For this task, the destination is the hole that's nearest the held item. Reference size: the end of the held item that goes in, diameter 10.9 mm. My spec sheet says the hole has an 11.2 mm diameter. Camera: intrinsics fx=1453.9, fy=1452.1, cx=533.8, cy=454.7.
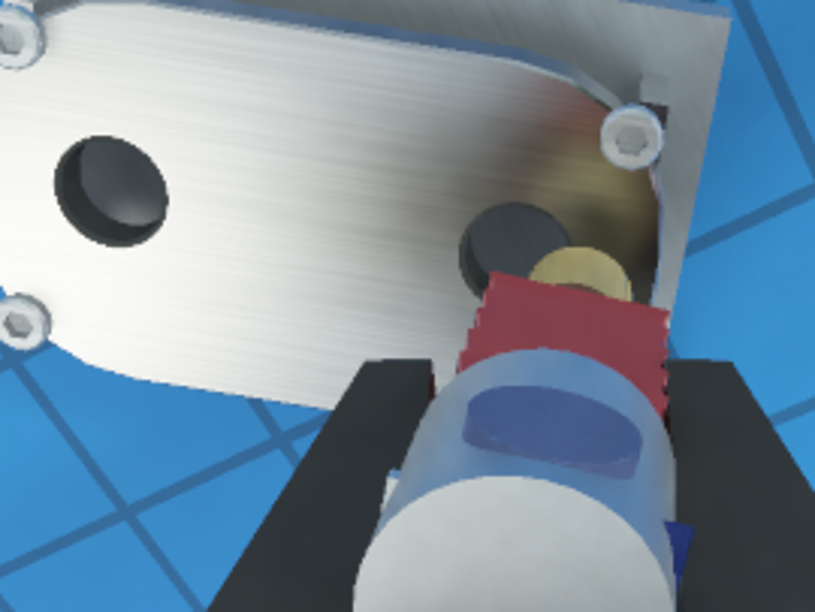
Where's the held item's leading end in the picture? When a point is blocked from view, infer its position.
(578, 297)
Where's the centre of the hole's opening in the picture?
(516, 258)
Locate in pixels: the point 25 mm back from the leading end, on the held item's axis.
(559, 387)
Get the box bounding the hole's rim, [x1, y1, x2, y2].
[464, 208, 568, 307]
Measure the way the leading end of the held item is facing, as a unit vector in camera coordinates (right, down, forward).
[0.09, -0.41, 0.91]
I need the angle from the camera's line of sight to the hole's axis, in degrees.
21
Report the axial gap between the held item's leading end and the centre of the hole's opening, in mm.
8.4
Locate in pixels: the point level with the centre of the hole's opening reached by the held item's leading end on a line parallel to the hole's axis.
(582, 267)
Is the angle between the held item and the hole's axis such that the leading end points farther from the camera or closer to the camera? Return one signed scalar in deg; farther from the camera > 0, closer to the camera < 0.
+4
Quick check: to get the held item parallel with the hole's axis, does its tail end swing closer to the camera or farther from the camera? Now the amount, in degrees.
4 deg farther
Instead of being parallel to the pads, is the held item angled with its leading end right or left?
Right
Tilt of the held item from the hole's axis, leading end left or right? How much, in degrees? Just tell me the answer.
1 deg right
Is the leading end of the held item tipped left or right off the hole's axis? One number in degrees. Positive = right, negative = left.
+1
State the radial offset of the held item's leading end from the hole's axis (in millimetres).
7.1
